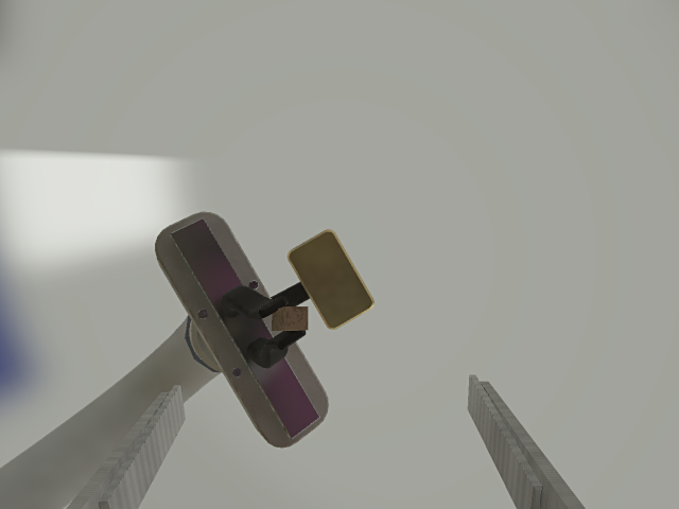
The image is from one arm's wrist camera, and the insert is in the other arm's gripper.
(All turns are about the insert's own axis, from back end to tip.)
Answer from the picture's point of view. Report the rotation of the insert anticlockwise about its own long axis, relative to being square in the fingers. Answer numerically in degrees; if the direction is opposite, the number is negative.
-32
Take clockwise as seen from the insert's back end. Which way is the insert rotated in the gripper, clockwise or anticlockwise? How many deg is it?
Anticlockwise, 32°
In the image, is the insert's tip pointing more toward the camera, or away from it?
Toward
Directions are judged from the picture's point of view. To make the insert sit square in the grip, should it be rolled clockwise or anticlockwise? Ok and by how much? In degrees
Anticlockwise, 32°
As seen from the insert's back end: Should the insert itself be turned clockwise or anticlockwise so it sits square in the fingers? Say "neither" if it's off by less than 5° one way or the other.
Clockwise
